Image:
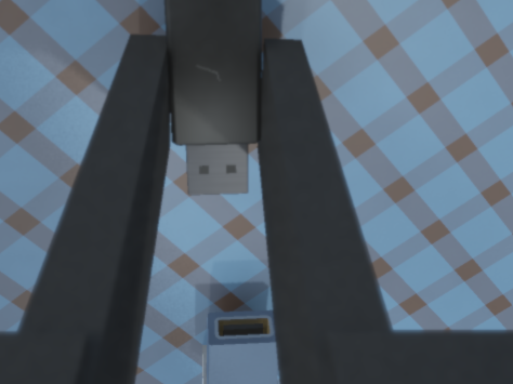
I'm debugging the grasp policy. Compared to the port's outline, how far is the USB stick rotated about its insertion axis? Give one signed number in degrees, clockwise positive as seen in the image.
3°

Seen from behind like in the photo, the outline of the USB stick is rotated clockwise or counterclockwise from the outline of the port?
clockwise

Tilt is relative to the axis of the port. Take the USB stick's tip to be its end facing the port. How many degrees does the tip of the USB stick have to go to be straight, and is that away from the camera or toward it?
6°, away from the camera

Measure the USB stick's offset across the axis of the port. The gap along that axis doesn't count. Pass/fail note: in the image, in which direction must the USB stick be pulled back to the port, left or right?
Right

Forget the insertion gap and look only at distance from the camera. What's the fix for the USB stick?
Move it away from the camera.

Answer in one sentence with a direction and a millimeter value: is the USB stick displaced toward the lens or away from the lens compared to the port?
It is displaced 4.7 mm toward the lens.

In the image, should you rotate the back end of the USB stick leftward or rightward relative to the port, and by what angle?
Rightward, 3°

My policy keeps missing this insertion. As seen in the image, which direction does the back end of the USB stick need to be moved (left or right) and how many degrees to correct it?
Right, 3 degrees
